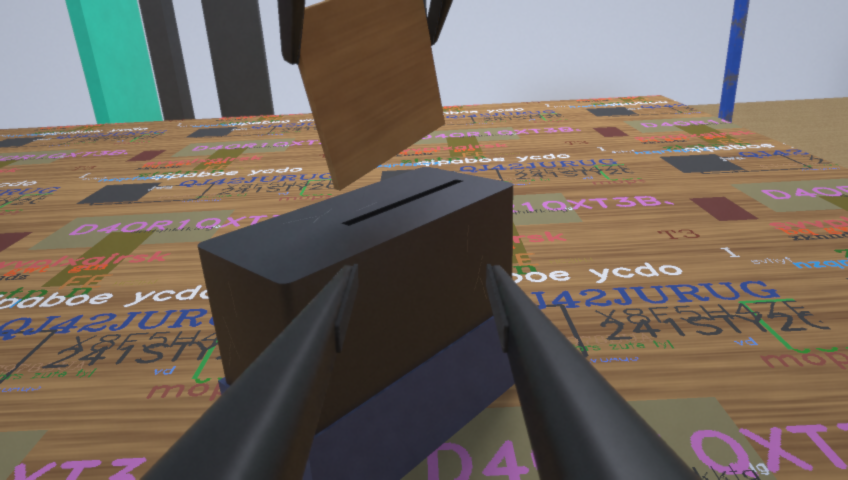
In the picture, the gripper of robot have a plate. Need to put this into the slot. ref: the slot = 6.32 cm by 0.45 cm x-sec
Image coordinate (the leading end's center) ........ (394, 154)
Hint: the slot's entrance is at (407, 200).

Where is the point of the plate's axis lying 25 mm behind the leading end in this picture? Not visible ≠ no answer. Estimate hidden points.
(379, 90)

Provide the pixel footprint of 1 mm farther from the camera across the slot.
0.8

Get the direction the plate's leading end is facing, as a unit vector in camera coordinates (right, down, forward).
[0.19, 0.85, 0.50]

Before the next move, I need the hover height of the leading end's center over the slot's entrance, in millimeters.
16

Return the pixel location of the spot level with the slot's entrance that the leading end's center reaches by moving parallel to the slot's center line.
(397, 194)

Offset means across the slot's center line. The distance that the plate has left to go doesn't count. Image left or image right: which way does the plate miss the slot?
Image left

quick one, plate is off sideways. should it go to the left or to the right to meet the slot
to the right

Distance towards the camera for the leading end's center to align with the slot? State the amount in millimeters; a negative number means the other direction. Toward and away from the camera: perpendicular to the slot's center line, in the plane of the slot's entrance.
8

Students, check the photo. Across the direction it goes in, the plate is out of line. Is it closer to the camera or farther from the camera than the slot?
Farther

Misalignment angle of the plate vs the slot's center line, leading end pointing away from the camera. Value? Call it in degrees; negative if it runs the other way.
7.7

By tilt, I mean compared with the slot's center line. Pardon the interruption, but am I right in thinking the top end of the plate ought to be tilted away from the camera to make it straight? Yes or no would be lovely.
Yes

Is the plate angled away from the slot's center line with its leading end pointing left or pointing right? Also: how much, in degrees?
8.6° right

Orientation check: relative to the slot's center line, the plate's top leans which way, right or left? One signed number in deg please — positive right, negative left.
-8.6

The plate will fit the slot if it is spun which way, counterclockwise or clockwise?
clockwise

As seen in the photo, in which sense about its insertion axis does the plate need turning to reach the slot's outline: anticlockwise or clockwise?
clockwise

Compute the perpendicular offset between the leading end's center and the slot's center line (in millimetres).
9
